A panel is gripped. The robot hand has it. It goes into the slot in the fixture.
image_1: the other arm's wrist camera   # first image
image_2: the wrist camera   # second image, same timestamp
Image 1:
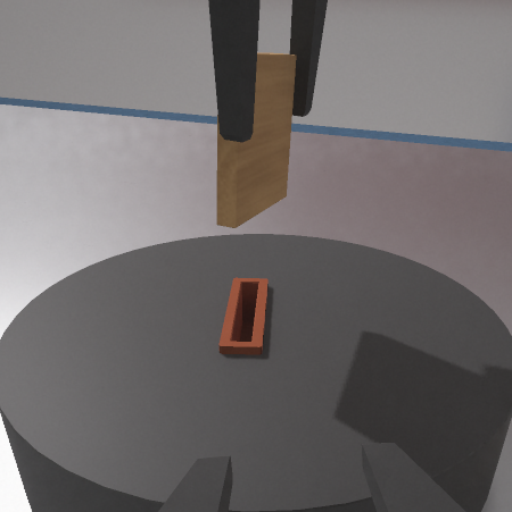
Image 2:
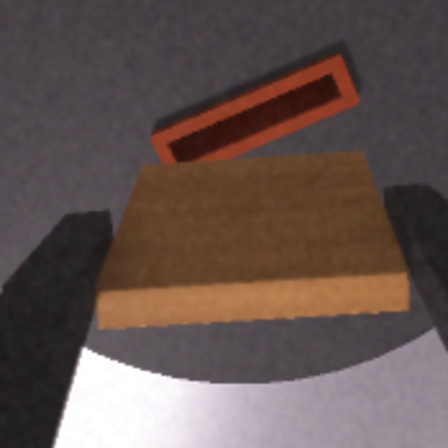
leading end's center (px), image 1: (254, 209)
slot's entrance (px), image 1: (246, 308)
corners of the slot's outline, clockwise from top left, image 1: (241, 281), (258, 282), (251, 341), (230, 340)
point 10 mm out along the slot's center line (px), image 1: (245, 281)
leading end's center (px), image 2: (252, 172)
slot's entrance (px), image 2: (254, 120)
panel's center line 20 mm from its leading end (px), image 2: (252, 220)
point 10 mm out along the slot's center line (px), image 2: (257, 135)
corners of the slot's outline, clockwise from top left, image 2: (167, 143), (332, 72), (342, 96), (179, 166)
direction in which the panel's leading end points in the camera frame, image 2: [0.01, -0.24, 0.97]
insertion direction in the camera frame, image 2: [-0.05, -0.26, 0.96]
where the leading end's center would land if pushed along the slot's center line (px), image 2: (243, 111)
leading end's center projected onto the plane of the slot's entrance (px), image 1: (255, 306)
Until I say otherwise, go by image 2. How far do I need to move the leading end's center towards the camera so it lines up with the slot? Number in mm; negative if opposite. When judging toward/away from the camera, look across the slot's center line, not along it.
-2.7
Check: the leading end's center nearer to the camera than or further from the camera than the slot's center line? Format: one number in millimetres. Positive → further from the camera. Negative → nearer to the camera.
-2.7
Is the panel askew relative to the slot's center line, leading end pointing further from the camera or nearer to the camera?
further
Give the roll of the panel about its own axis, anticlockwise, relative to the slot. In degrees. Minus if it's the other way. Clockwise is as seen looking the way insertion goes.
-19
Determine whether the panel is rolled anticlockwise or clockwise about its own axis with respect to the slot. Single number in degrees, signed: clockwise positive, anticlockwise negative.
19
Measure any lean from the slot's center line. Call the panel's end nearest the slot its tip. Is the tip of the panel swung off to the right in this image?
Yes.
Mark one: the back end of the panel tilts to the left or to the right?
left
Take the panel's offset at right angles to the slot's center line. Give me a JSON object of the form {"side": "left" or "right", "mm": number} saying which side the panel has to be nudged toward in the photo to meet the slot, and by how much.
{"side": "right", "mm": 2.2}
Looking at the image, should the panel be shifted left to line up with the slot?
No
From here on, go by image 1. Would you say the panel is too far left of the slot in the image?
No
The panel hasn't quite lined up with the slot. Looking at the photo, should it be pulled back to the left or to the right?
It should be pulled back to the left.
